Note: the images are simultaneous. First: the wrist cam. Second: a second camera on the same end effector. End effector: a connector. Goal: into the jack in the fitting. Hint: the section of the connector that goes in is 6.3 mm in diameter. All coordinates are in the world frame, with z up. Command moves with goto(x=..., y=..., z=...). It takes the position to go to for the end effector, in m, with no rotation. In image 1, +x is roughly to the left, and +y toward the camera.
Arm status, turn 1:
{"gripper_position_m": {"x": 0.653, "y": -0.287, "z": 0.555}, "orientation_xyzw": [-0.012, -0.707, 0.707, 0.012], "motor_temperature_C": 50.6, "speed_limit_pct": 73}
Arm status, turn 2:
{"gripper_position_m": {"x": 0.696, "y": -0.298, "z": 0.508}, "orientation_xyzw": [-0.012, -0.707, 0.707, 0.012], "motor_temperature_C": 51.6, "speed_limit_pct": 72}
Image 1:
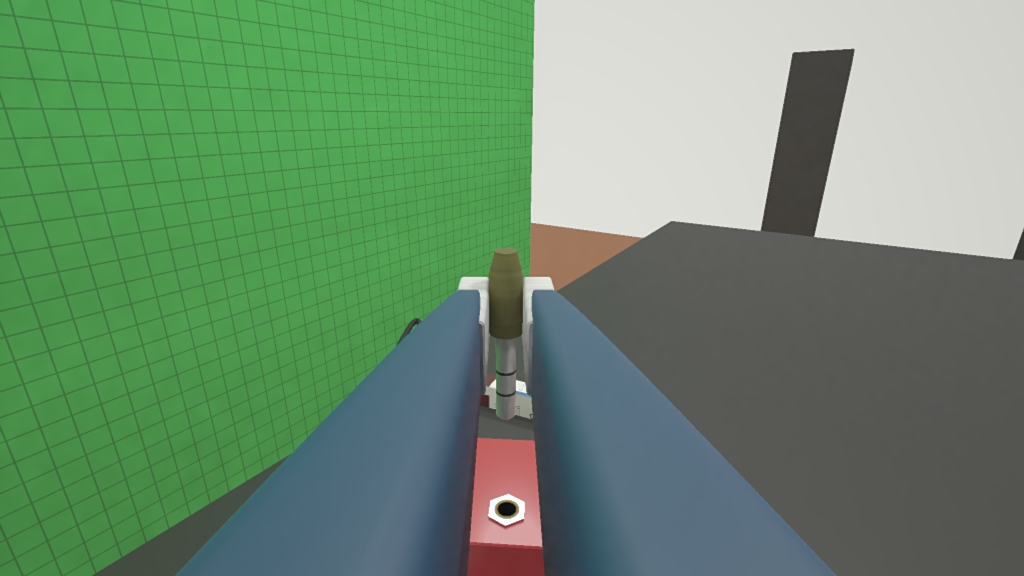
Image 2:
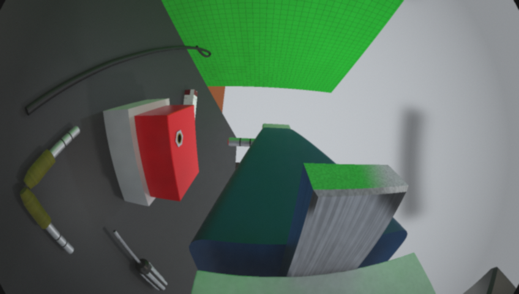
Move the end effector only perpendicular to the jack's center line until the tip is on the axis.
goto(x=0.696, y=-0.301, z=0.508)
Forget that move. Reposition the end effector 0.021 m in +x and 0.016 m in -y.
goto(x=0.717, y=-0.314, z=0.508)
